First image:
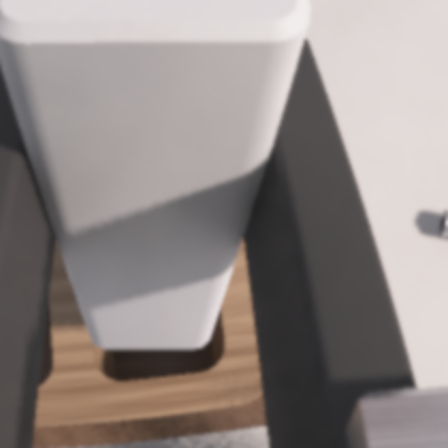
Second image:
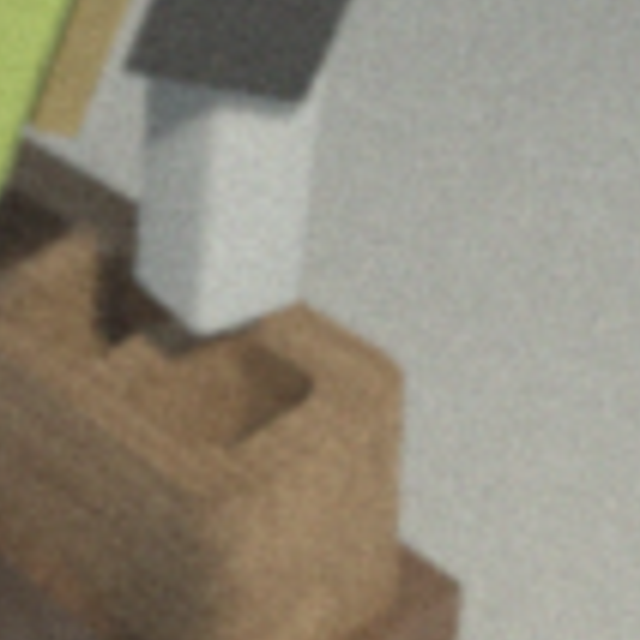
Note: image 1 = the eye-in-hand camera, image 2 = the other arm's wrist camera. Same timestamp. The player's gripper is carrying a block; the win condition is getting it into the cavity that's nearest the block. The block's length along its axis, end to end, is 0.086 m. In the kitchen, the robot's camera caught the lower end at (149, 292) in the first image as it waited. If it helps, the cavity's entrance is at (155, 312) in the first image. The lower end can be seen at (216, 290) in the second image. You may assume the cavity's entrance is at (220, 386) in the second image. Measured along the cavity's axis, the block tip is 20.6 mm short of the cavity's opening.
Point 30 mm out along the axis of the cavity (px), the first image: (148, 285)
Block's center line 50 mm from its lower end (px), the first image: (149, 159)
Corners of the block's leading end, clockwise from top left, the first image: (97, 242), (201, 242), (205, 344), (95, 344)
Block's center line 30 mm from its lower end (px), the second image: (229, 132)
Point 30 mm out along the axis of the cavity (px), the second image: (211, 245)
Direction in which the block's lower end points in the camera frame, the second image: [-0.10, 0.73, 0.67]
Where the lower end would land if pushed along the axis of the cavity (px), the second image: (222, 384)
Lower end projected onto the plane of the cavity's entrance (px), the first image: (154, 310)
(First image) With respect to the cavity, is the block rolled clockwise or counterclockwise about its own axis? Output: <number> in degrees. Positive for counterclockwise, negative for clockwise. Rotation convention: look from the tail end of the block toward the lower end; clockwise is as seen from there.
-6
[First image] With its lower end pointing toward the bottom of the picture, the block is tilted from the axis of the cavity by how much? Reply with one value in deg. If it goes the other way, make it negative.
7
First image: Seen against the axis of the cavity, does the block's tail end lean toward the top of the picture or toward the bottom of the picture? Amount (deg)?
Up, 7 degrees
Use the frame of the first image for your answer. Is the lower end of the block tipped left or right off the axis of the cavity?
Left
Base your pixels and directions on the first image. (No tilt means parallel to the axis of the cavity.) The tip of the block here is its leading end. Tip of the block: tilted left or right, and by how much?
Left by 2°
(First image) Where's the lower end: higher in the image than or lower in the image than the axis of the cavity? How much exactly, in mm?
Higher, 0.5 mm
